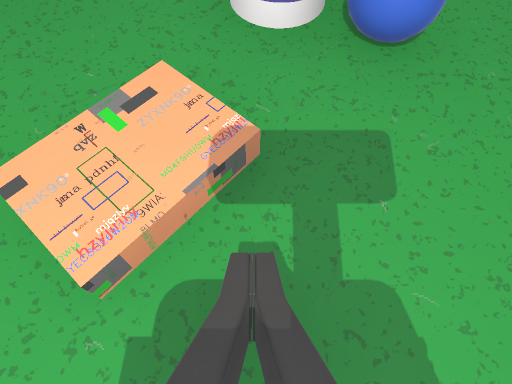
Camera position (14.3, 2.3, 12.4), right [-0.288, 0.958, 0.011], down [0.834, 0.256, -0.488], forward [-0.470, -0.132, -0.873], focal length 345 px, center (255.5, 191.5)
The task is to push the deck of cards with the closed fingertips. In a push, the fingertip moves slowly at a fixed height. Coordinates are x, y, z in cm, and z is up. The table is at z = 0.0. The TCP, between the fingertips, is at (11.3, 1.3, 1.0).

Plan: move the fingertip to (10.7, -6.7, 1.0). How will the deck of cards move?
It slides, and turns clockwise by about 45° (seen from above).

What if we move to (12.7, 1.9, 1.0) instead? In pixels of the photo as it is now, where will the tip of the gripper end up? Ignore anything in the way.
(255, 324)

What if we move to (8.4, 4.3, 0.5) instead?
(349, 227)

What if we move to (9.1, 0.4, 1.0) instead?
(245, 210)
